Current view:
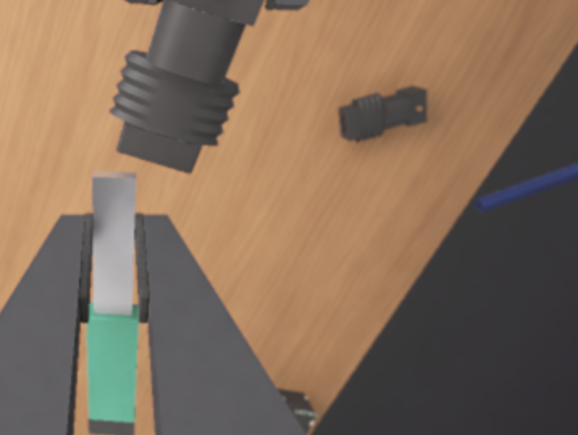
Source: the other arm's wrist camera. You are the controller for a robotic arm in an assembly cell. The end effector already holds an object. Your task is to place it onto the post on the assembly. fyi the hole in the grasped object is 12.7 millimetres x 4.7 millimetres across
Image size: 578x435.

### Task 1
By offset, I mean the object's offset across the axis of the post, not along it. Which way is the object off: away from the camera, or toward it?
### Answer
away
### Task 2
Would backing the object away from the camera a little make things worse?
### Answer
Yes
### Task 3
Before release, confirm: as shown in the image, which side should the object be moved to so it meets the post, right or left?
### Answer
Left
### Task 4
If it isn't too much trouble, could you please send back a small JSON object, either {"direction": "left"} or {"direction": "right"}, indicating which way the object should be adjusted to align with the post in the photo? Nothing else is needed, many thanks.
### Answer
{"direction": "left"}
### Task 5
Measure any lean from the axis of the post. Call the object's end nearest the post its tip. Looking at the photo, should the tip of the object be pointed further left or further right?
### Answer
It should be pointed further right.
